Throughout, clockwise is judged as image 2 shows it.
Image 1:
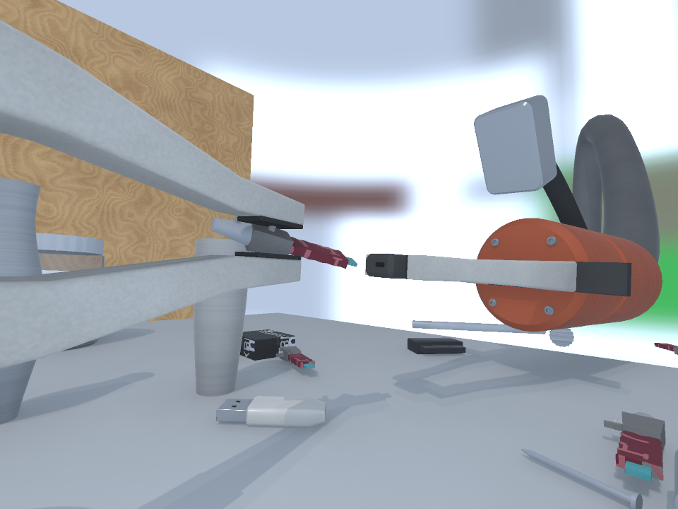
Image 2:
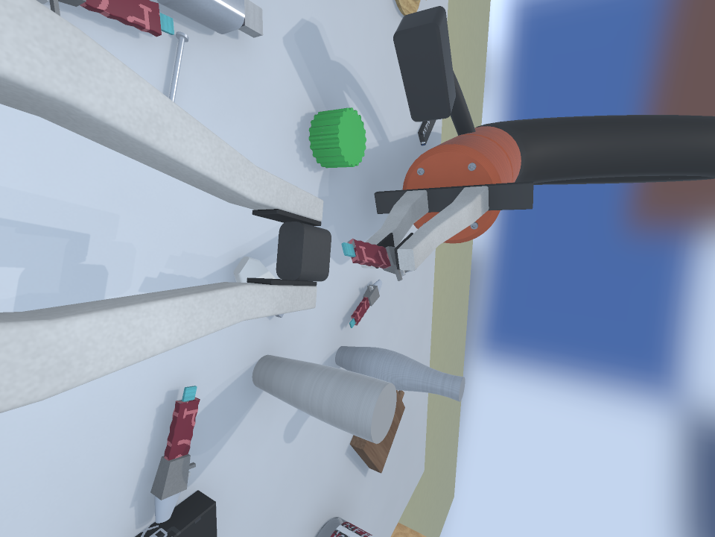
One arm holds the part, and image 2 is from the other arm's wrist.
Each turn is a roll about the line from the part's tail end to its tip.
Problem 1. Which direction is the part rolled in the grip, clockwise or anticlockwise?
Anticlockwise
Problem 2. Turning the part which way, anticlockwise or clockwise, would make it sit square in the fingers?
Clockwise
